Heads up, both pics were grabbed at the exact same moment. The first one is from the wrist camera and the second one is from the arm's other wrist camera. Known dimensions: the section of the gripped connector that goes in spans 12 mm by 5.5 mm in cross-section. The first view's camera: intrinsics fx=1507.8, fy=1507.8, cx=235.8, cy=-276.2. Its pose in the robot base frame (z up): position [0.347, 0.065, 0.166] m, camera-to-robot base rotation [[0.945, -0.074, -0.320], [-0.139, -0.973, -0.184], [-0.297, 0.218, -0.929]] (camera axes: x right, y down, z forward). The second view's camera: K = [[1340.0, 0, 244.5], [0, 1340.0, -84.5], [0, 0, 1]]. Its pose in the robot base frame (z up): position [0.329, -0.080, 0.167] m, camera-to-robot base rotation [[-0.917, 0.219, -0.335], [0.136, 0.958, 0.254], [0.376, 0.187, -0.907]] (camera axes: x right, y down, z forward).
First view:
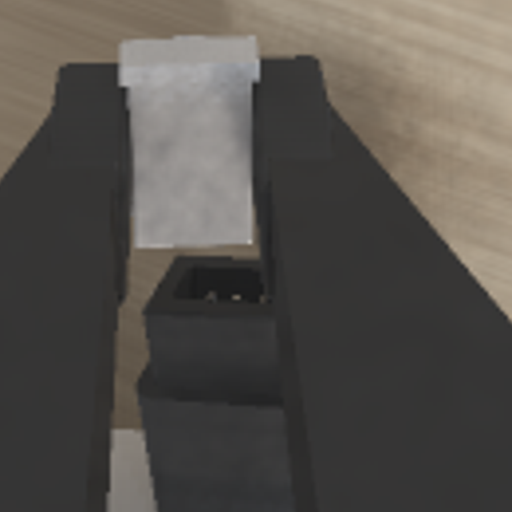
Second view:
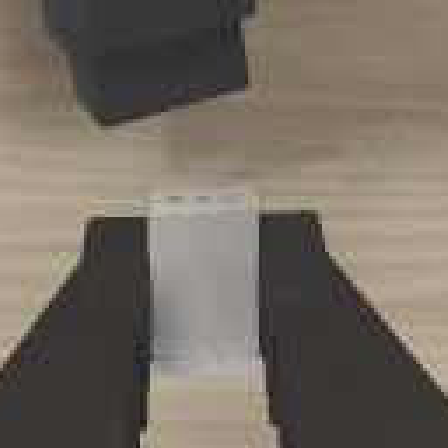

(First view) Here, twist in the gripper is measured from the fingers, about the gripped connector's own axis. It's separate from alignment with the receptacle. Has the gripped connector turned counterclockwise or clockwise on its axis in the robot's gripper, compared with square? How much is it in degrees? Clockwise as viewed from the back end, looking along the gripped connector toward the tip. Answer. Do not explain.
0°
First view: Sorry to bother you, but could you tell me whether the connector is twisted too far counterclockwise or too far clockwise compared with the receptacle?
Counterclockwise
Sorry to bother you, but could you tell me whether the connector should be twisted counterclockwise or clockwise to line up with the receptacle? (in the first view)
Clockwise
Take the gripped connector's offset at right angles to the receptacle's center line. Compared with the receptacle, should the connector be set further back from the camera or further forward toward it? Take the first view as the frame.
Further back
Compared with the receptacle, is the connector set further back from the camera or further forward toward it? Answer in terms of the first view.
Further forward
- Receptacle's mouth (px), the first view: (234, 284)
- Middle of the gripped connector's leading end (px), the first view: (193, 232)
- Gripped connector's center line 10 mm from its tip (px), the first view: (191, 142)
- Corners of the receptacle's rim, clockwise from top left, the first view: (188, 266), (299, 270), (283, 304), (169, 298)
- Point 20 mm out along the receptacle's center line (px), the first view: (208, 111)
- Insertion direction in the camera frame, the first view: [0.14, 0.97, 0.18]
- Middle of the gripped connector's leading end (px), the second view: (202, 198)
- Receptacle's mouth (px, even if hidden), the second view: (162, 93)
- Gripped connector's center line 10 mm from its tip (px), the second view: (204, 281)
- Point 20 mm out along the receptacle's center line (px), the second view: (188, 251)
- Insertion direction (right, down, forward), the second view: [-0.14, -0.96, -0.25]
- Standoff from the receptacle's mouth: 10.3 mm
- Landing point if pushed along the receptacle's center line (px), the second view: (189, 112)
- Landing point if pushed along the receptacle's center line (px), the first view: (208, 324)
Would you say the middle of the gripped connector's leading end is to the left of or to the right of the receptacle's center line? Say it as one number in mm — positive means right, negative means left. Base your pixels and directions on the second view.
2.6
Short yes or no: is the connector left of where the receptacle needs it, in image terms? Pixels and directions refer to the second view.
No
